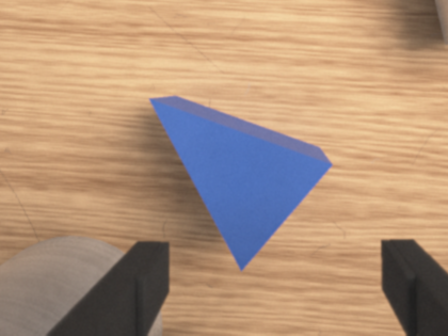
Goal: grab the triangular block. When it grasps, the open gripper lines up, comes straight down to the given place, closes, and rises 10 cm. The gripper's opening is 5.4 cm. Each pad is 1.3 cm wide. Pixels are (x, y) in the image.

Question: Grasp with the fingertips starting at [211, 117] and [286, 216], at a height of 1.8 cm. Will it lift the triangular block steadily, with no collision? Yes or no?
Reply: No
